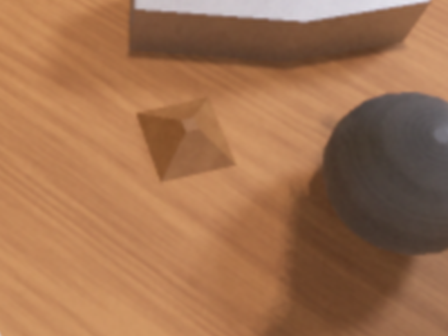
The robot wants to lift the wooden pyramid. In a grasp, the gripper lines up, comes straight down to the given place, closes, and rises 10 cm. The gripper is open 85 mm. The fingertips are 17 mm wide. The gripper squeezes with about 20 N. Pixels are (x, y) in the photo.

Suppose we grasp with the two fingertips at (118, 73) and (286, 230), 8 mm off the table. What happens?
It slips out of the fingers as they lift.
